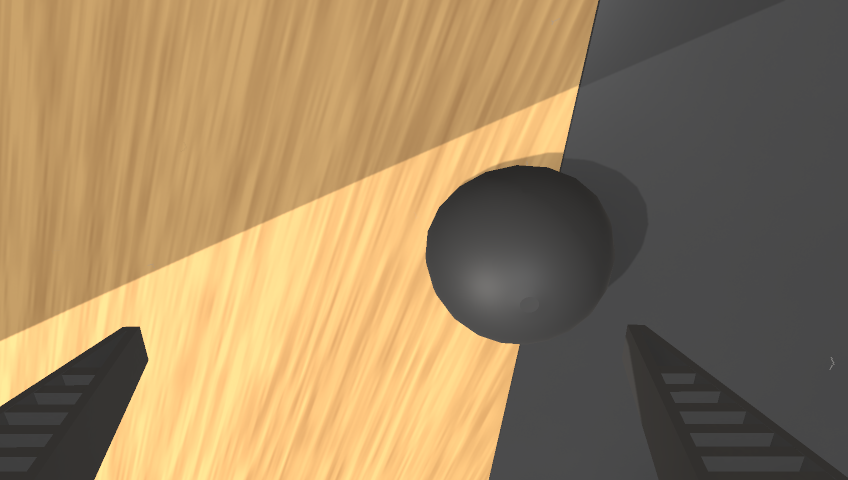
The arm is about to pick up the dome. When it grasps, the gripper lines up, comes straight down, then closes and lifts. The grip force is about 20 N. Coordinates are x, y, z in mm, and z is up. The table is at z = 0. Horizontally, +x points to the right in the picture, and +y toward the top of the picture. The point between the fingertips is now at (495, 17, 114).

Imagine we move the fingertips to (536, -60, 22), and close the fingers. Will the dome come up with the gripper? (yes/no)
no

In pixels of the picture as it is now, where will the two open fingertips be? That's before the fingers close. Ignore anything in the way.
(390, 352) and (648, 351)

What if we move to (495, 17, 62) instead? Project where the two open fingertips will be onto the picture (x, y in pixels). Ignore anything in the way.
(215, 214) and (576, 212)

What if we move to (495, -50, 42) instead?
(261, 368) and (543, 367)

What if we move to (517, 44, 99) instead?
(258, 187) and (743, 183)
